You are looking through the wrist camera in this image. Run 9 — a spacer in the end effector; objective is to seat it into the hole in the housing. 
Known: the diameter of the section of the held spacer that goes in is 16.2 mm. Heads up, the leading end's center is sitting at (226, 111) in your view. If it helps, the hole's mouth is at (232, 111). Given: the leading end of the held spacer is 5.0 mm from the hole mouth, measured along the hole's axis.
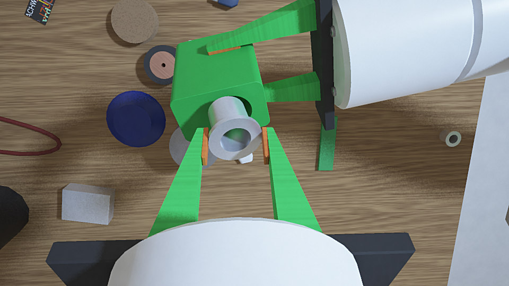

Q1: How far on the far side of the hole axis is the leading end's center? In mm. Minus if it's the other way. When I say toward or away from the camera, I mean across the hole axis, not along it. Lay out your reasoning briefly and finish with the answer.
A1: Leading end at (226, 111), hole at (232, 111)
Gap along the axis ≈ 5.0 mm
Pushed straight in, it lands at (225, 104)
Its miss has a component of 7.5 px toward the camera
Scale that way ≈ 1.76 px/mm
Offset = 7.5 / 1.76 = 4.3 mm
Answer: -4.3

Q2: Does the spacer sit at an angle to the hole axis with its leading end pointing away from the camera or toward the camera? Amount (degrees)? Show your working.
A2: If it were straight, the spacer would be seen about 38° from end-on
It's seen about 38° from end-on
Its back end leans 38 - 38 = 0°
Answer: 0°

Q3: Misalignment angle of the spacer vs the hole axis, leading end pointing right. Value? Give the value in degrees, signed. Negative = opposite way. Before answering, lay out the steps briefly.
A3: Leading end at (226, 111)
10 mm back along its center line: (231, 126)
If it were straight, that would be at (227, 126)
The difference has a component of 3.4 px right
At about 2.42 px/mm, that's 3.4 / 2.42 = 1.4 mm
Its back end leans asin(1.4 / 10) = 8° that way, so its leading end points left
Answer: -8

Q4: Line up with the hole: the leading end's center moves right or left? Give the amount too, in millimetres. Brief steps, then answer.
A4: Leading end at (226, 111), hole at (232, 111)
Gap along the axis ≈ 5.0 mm
Pushed straight in, it lands at (225, 104)
Its miss has a component of 6.4 px left
Scale that way ≈ 2.22 px/mm
Offset = 6.4 / 2.22 = 2.9 mm
Answer: Right, 2.9 mm

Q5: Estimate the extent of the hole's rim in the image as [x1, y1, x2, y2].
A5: [213, 95, 252, 126]

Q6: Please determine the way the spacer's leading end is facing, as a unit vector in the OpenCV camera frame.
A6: [-0.26, -0.66, 0.71]
